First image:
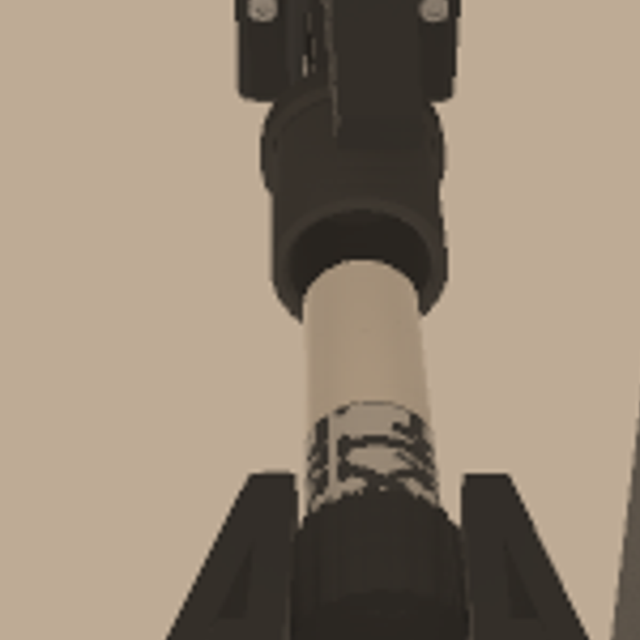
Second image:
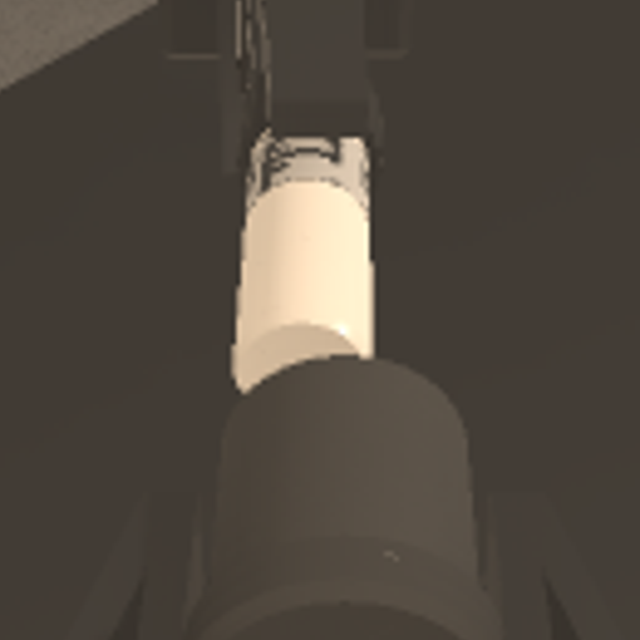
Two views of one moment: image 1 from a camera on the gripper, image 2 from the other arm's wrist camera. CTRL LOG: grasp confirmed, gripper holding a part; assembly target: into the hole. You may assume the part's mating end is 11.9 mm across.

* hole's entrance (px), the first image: (360, 271)
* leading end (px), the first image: (360, 301)
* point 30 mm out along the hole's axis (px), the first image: (372, 464)
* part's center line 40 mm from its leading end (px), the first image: (379, 602)
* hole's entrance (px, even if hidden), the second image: (344, 452)
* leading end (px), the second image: (302, 374)
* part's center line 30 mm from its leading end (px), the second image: (308, 187)
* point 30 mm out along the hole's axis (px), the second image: (344, 245)
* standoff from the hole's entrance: 9.7 mm
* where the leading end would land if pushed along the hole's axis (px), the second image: (300, 448)
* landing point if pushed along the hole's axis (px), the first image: (357, 245)

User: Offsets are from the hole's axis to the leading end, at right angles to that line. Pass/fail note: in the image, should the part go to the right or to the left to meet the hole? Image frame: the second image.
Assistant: To the right

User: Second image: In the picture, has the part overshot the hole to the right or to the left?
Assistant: It has overshot to the left.

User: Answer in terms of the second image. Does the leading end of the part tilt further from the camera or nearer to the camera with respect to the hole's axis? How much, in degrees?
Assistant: 0 deg

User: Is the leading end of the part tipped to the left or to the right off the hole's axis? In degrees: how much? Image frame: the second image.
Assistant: 0 deg

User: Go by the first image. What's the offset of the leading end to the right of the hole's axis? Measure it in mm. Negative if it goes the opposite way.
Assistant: -0.2

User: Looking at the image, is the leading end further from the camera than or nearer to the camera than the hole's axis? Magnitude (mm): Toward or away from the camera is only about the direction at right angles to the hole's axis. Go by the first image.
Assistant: nearer, 3.6 mm
